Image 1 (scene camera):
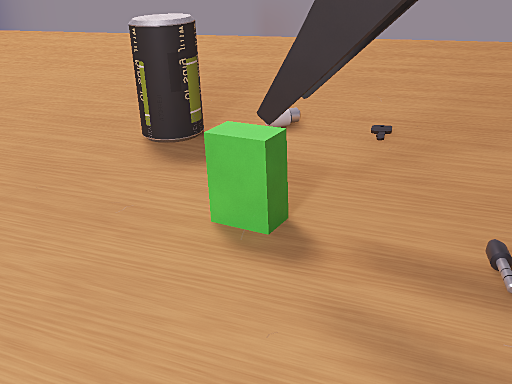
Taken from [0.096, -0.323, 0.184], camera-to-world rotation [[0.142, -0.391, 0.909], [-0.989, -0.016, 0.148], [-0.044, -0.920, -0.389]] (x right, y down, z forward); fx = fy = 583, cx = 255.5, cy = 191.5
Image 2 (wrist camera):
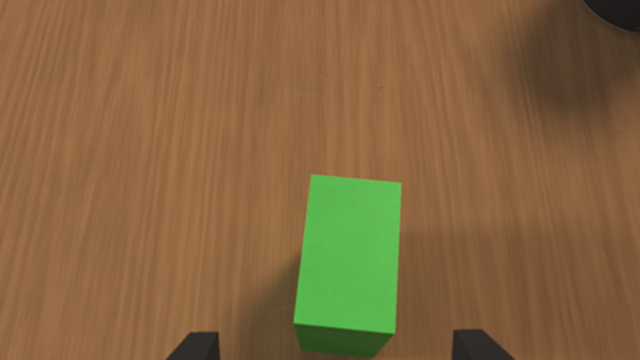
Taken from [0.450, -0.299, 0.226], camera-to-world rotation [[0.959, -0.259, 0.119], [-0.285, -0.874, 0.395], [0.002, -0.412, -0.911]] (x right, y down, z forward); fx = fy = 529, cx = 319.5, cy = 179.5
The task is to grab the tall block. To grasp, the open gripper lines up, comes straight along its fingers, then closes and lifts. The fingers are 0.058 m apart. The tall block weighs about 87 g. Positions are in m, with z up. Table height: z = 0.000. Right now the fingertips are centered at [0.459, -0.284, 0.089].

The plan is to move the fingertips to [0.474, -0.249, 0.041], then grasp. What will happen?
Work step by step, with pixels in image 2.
Open fingertips: [261, 252] and [422, 250]
Their height above the table: 0.041 m
Way in: clear.
The fingers overlap it by 0.039 m from their tips.
Width at the pads: 0.029 m
Once gripped, the pads press on it head-on.
Weight: about 87 g
Center of mass: [345, 276]
The pads can hold that.
Answer: It's held firmly, and lifts cleanly.
